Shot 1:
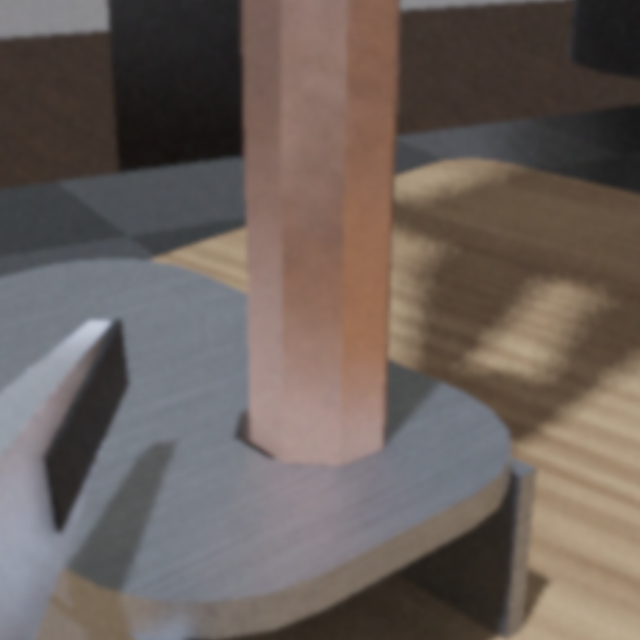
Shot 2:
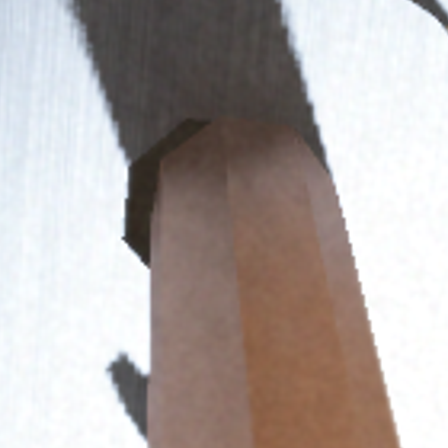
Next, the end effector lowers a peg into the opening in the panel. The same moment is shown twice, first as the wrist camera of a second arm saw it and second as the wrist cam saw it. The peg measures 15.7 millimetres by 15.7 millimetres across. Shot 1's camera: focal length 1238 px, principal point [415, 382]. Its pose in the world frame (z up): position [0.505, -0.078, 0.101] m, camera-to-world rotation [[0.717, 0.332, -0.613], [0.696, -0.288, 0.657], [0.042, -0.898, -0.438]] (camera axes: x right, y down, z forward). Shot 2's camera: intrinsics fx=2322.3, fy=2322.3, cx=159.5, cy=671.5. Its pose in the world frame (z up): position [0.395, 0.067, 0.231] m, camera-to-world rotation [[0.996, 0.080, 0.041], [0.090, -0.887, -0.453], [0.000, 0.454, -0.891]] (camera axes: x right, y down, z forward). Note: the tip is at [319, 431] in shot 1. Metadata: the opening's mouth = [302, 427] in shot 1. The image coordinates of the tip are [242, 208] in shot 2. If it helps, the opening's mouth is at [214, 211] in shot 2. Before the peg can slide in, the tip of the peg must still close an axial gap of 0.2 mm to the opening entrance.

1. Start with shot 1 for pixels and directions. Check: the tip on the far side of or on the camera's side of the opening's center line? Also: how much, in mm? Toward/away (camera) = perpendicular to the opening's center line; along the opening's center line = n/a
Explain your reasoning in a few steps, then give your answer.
Shot 1: tip at [319, 431], opening at [302, 427]
Shot 2: tip at [242, 208], opening at [214, 211]
Let g be the gap along the axis, d the offset away from shot 1's camera, and s the offset to the right in shot 1
s ≈ 2.0 mm
In shot 1 it looks -0.6 mm out along the axis: 0.88 g + 0.47 d = -0.6
In shot 2 it looks -0.1 mm out along the axis: 0.27 g - 0.75 d - 0.6 s = -0.1
Solving: g = 0.1 mm, d = -1.4 mm
=> 1.4 mm to the camera's side
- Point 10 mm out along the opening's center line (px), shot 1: [302, 352]
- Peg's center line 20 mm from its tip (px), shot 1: [320, 276]
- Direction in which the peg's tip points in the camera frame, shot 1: [-0.04, 0.90, 0.44]
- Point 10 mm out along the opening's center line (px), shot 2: [217, 243]
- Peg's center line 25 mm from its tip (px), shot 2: [252, 295]
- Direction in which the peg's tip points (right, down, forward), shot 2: [0.00, -0.45, 0.89]
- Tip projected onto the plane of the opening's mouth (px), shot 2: [242, 207]
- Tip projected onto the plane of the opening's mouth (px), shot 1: [319, 432]
